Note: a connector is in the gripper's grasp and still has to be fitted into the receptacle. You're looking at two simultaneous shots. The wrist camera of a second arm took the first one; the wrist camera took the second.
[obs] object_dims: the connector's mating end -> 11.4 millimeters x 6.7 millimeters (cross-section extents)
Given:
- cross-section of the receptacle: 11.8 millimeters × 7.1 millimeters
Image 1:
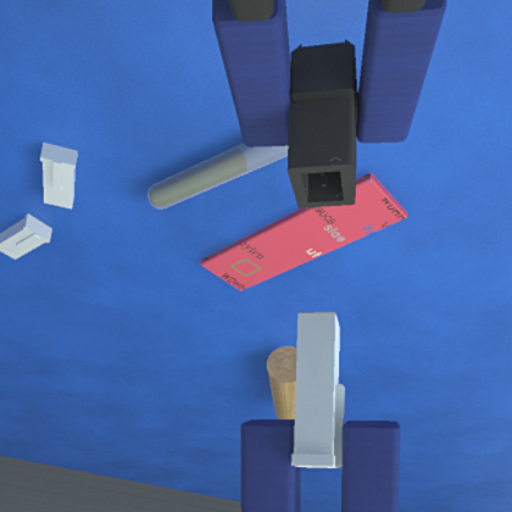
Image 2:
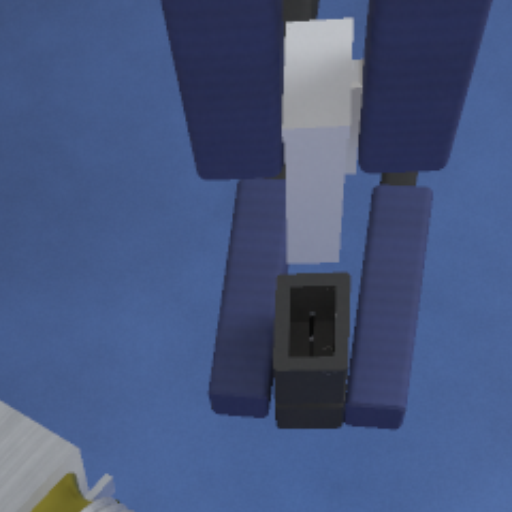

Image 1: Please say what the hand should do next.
It's lined up and straight, so push it straight in.
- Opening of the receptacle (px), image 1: (323, 187)
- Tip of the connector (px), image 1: (319, 319)
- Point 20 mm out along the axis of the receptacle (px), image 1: (320, 291)
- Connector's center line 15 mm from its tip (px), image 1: (317, 399)
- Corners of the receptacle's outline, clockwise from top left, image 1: (300, 173), (340, 171), (343, 200), (307, 202)
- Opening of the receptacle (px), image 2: (311, 321)
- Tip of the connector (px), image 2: (314, 224)
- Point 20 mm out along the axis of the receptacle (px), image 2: (313, 248)
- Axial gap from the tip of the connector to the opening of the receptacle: 25.4 mm
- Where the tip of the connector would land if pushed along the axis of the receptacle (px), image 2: (311, 321)
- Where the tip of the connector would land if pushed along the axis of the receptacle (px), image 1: (323, 187)
